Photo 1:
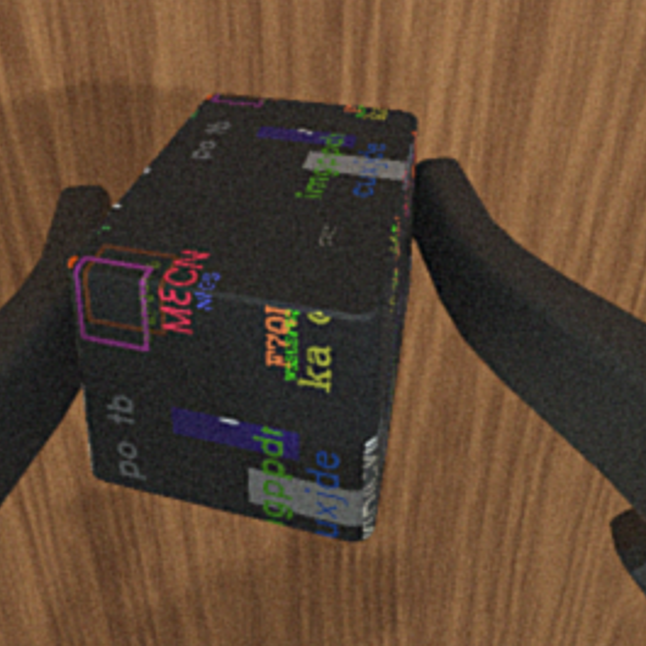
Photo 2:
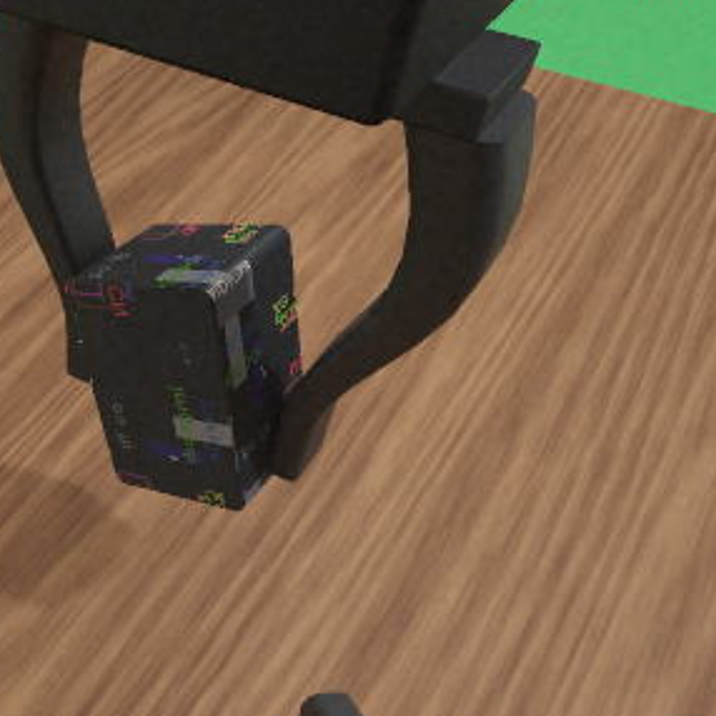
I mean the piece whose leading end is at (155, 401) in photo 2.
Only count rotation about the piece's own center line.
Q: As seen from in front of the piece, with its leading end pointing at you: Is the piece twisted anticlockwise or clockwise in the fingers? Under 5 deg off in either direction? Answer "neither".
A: Anticlockwise

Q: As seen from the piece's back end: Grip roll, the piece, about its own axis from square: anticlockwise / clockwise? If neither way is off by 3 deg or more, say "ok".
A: Clockwise

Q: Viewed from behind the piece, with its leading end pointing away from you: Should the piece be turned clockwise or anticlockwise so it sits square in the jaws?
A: Anticlockwise
